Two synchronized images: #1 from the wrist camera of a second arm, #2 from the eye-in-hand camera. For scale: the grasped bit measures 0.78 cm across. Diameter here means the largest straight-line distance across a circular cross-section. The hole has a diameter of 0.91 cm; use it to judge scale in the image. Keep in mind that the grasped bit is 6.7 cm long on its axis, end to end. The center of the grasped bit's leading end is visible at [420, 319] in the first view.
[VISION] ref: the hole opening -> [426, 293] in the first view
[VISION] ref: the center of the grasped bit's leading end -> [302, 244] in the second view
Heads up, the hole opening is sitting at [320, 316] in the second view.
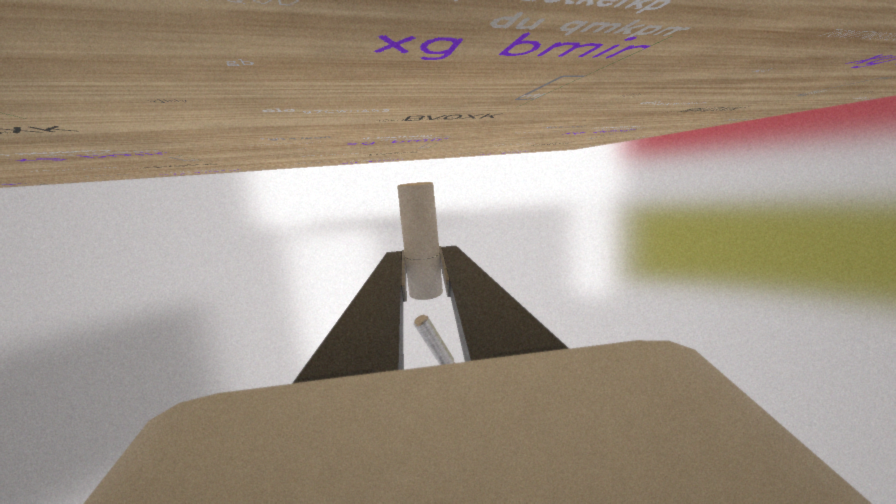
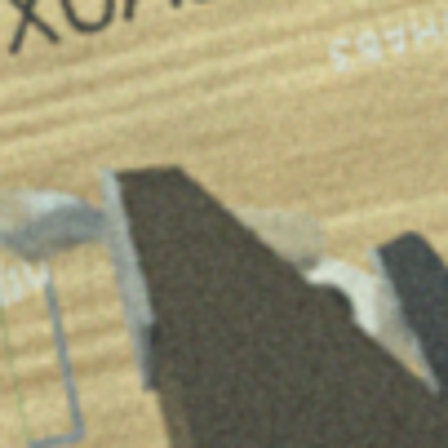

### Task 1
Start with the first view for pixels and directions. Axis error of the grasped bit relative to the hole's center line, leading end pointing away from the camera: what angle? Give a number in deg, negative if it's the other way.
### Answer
-8

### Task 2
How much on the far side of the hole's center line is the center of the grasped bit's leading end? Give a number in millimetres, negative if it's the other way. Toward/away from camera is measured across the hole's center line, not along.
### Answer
6.9

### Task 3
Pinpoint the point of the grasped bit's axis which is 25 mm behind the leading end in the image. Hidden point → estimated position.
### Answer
[443, 356]

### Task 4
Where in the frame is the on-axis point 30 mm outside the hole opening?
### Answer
[432, 354]

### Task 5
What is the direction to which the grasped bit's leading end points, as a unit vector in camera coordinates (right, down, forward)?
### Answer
[-0.43, -0.81, -0.40]

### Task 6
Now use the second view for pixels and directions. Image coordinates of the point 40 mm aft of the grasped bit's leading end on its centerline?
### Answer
[71, 229]

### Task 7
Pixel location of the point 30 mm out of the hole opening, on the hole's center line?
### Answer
[269, 304]

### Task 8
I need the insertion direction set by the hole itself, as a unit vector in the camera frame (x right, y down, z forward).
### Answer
[0.32, 0.13, 0.94]

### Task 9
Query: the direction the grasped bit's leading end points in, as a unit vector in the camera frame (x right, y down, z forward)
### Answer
[0.67, 0.07, 0.73]

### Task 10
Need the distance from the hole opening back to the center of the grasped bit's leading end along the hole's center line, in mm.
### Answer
15.1 mm

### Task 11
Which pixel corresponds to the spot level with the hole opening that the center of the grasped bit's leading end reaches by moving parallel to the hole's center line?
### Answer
[326, 254]

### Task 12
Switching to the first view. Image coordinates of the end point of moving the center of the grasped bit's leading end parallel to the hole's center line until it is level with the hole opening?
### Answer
[416, 289]
